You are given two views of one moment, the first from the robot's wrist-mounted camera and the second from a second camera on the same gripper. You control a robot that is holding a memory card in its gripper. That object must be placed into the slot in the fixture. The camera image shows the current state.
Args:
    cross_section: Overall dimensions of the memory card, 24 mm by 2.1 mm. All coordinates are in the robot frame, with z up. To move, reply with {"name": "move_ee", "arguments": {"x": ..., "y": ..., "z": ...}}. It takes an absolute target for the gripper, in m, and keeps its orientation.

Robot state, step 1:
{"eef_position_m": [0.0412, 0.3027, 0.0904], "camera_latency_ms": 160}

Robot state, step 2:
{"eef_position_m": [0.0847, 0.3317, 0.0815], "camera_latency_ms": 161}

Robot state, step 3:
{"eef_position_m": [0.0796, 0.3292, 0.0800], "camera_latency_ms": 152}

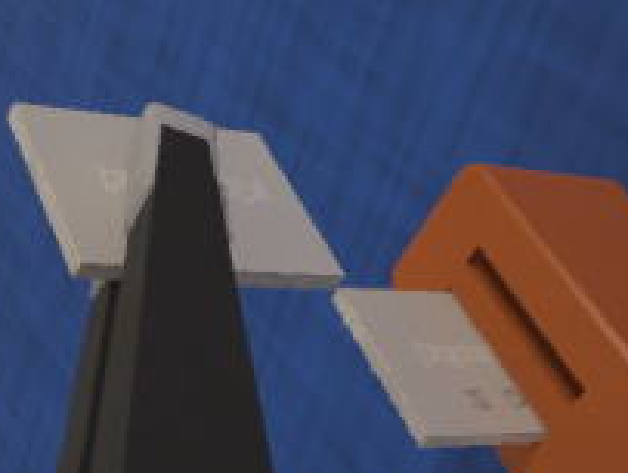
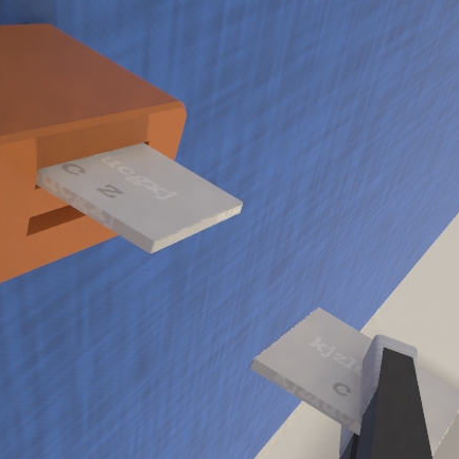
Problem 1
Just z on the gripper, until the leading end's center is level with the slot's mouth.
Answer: {"name": "move_ee", "arguments": {"x": 0.0796, "y": 0.3292, "z": 0.0449}}

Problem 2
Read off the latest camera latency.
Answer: 152 ms

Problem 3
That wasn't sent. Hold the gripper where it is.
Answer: {"name": "move_ee", "arguments": {"x": 0.0796, "y": 0.3292, "z": 0.0800}}

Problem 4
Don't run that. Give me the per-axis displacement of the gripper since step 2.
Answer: [-0.0051, -0.0025, -0.0015]
